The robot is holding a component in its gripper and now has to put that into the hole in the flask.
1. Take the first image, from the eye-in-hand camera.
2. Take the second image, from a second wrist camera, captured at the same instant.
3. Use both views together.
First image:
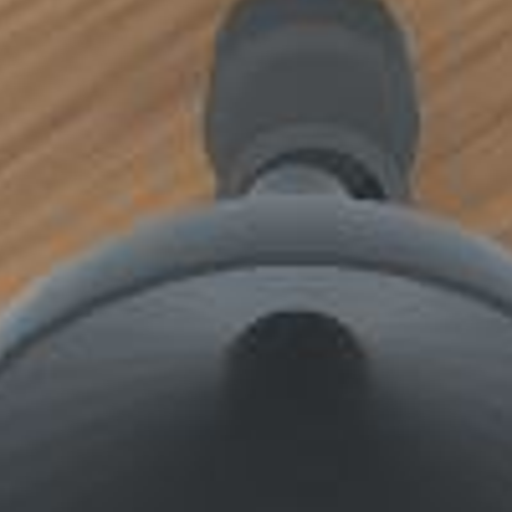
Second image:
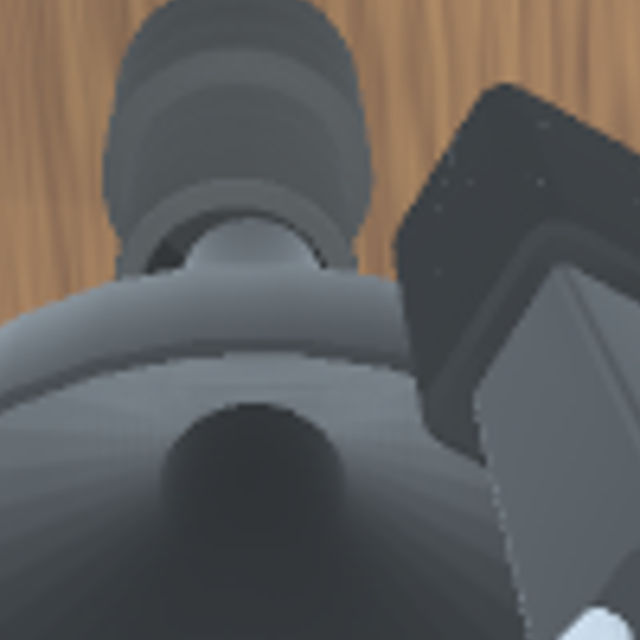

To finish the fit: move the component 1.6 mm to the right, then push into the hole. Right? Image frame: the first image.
Yes. It's already straight, so go ahead.
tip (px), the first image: x=296, y=218
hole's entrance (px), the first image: x=313, y=221
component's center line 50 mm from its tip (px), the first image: x=296, y=449
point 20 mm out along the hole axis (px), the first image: x=315, y=299
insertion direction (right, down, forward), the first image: [0.00, -0.23, 0.97]
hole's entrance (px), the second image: x=236, y=299
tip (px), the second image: x=251, y=285
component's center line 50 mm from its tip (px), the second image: x=253, y=578
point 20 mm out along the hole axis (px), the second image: x=235, y=398
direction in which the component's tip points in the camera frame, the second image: [0.00, -0.23, 0.97]
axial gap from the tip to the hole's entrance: 0.2 mm
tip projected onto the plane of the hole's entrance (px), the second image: x=251, y=285
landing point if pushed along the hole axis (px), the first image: x=296, y=217
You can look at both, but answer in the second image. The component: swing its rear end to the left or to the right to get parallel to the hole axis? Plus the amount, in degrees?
0.0°
